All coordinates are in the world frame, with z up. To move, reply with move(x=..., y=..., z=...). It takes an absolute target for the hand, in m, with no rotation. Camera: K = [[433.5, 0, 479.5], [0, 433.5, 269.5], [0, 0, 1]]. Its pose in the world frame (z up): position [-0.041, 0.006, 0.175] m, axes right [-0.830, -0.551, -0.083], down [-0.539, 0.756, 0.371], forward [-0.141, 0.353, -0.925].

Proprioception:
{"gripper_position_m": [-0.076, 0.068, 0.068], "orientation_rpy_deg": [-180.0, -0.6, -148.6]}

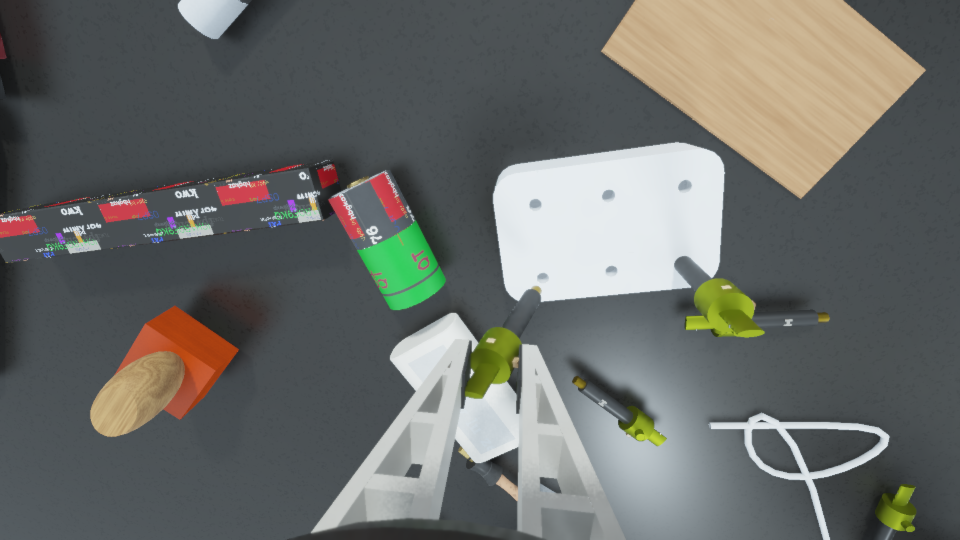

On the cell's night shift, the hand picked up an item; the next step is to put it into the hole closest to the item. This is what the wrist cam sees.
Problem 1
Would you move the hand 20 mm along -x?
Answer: move(x=-0.096, y=0.068, z=0.068)
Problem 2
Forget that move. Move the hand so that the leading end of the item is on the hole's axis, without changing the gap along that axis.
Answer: move(x=-0.078, y=0.067, z=0.068)
